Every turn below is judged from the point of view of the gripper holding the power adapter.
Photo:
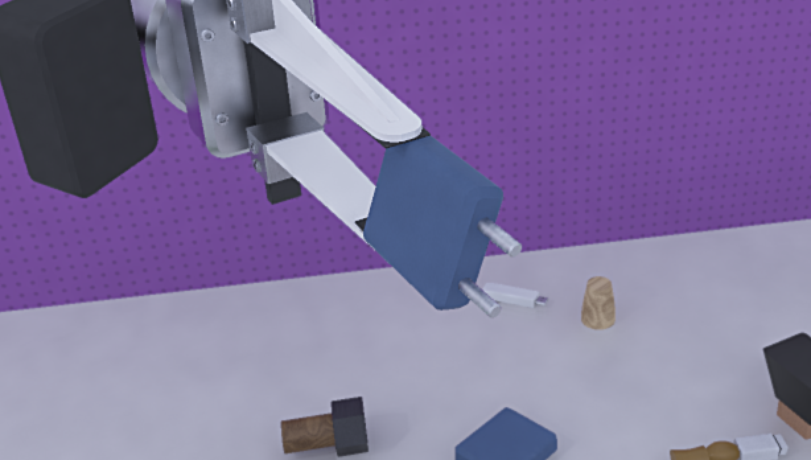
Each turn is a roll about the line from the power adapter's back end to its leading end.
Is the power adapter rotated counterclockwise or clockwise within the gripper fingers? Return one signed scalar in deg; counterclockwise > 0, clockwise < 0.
+20
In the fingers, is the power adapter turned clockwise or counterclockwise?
Counterclockwise
